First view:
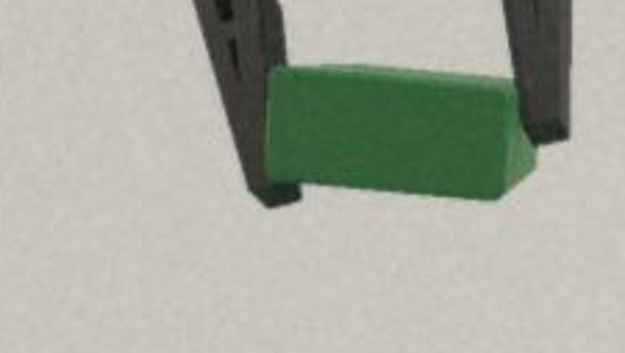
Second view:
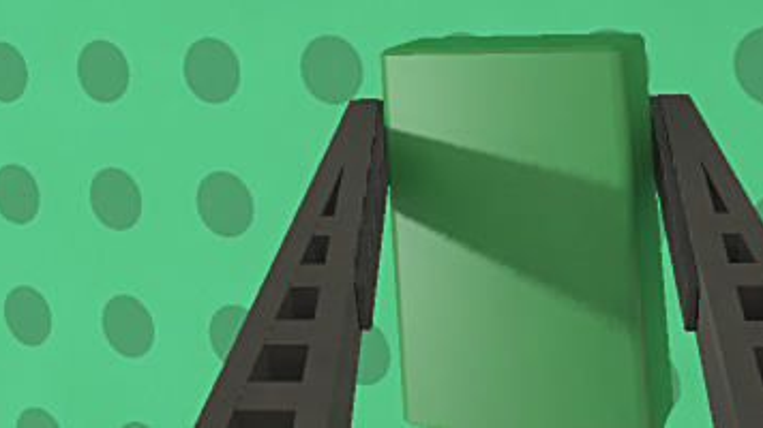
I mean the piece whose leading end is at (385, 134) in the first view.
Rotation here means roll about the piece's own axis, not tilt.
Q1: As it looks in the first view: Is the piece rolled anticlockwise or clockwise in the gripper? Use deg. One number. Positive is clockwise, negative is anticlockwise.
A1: 18
